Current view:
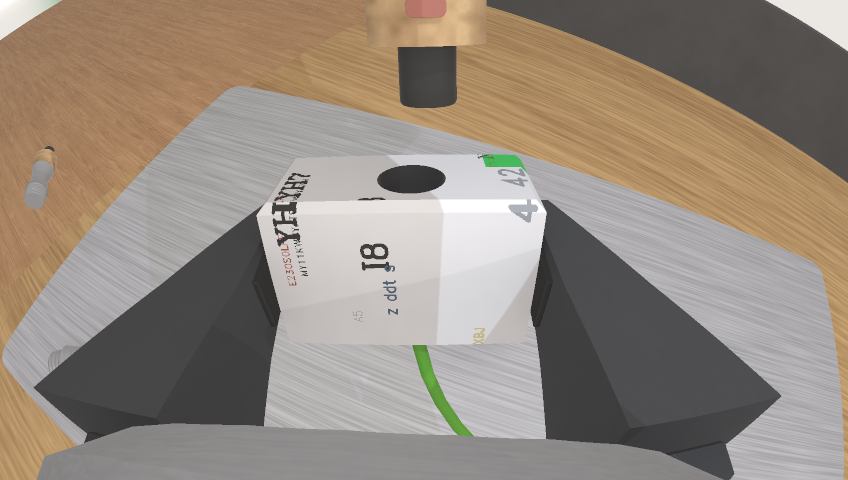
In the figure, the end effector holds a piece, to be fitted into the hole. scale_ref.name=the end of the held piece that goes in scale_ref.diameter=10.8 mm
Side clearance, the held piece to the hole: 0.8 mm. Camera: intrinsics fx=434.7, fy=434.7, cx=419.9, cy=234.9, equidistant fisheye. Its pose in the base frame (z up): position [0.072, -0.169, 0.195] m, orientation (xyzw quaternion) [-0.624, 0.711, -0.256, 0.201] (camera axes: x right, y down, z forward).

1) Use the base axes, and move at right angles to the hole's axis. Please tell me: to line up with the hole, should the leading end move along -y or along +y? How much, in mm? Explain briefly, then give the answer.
Move right ≈ -3.4 mm, along [-0.13, -0.99, 0.05]
Move farther from the camera ≈ -10.2 mm, along [0.93, -0.14, -0.34]
y: -3.4 × -0.99 + -10.2 × -0.14 = 4.8 mm
So: 4.8 mm +y

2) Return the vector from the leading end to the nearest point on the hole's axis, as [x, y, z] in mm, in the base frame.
[-9.0, 4.7, 3.3]

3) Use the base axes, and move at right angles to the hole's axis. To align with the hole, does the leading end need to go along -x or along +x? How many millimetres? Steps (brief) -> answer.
Move right ≈ -3.4 mm, along [-0.13, -0.99, 0.05]
Move farther from the camera ≈ -10.2 mm, along [0.93, -0.14, -0.34]
x: -3.4 × -0.13 + -10.2 × 0.93 = -9.0 mm
So: 9.0 mm -x

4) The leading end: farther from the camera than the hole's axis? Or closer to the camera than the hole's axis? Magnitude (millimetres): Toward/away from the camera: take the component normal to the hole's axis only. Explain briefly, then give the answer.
Leading end at (428, 102), hole at (411, 178)
Gap along the axis ≈ 11.3 mm
Pushed straight in, it lands at (428, 156)
Its miss has a component of 21.1 px farther from the camera
Scale that way ≈ 2.07 px/mm
Offset = 21.1 / 2.07 = 10.2 mm
So: 10.2 mm farther

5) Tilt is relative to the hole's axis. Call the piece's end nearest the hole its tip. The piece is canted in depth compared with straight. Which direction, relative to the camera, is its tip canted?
Toward the camera

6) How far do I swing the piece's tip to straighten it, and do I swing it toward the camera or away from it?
3°, away from the camera

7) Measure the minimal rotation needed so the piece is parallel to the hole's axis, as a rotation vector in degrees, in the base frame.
[0, -3, 0]

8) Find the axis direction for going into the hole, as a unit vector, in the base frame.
[-0.34, 0.00, -0.94]

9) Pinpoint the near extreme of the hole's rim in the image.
(410, 193)

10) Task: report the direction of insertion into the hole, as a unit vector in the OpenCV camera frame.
[0.02, 0.85, 0.53]

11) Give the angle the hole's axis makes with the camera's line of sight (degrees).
65

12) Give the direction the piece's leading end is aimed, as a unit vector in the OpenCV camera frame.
[0.03, 0.87, 0.49]
